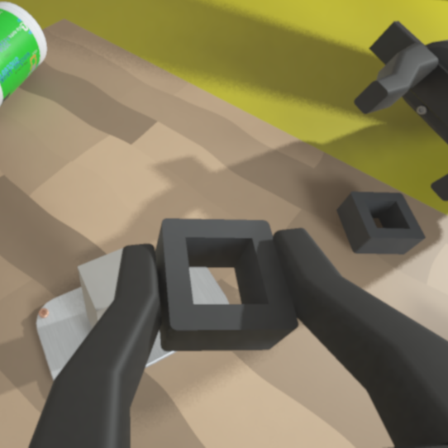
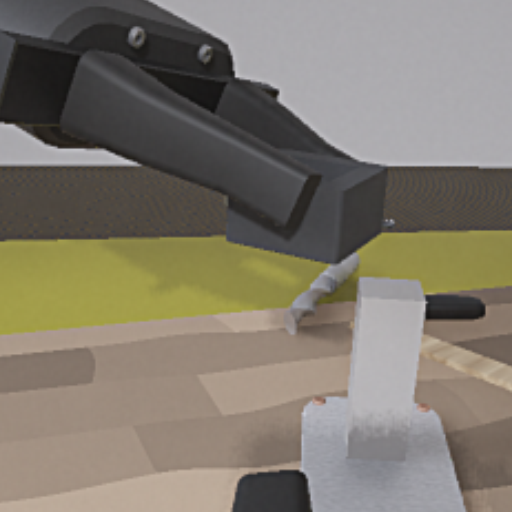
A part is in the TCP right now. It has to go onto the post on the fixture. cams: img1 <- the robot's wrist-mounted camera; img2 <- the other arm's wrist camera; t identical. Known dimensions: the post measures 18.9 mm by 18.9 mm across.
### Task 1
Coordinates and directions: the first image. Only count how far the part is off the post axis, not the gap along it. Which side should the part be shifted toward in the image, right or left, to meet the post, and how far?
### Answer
Left, 33 mm
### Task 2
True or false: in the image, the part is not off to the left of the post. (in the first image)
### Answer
True
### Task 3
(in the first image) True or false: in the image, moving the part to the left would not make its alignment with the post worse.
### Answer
True
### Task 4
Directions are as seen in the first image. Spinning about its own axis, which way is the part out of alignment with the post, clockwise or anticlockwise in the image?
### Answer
It's out clockwise.
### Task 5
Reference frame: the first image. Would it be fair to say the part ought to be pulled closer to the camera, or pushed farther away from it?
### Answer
pushed
